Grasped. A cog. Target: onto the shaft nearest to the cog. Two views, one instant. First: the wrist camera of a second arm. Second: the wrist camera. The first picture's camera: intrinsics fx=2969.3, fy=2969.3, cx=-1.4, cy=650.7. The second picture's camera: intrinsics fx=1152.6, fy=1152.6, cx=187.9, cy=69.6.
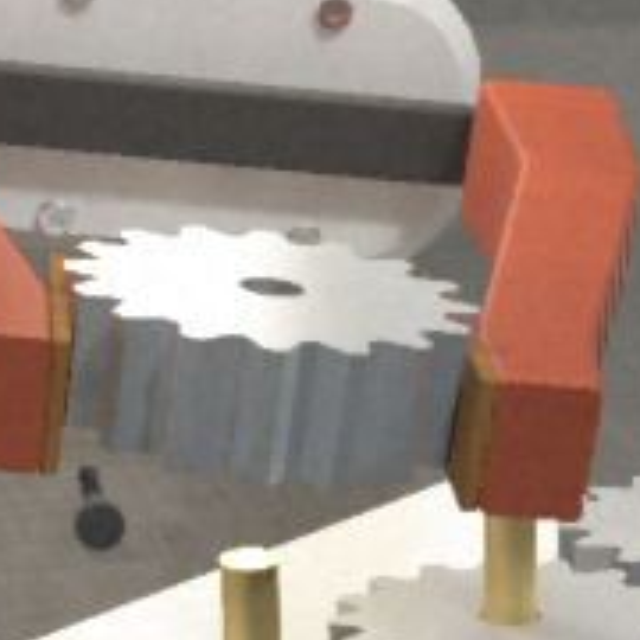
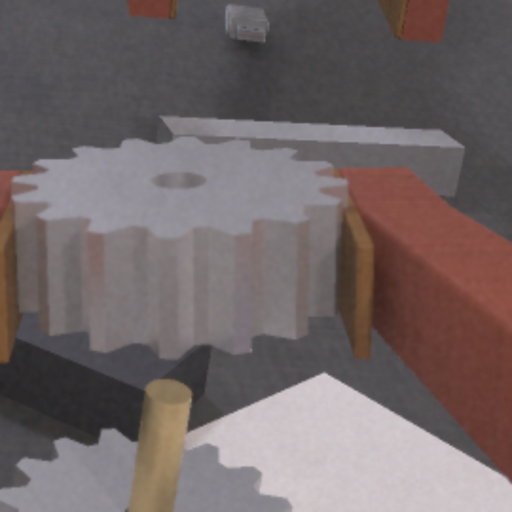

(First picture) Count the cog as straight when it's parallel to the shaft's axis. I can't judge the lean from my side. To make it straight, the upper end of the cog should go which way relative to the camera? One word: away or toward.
away
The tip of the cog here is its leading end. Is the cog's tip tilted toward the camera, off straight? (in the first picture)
No.
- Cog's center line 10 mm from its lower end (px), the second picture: [179, 208]
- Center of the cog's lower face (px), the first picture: [253, 418]
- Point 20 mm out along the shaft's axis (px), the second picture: [190, 248]
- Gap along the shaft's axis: 14.9 mm
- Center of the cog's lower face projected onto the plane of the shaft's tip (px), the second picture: [164, 391]
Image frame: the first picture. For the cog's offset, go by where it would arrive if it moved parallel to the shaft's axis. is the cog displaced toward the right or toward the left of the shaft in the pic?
toward the right
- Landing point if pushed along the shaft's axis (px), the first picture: [255, 558]
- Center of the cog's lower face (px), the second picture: [179, 285]
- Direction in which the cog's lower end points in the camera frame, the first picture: [-0.09, 0.91, 0.40]
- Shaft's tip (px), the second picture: [168, 391]
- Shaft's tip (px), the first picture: [249, 558]
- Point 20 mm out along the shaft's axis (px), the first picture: [245, 368]
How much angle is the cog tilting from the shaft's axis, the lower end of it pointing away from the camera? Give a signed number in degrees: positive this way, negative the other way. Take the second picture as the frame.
-3
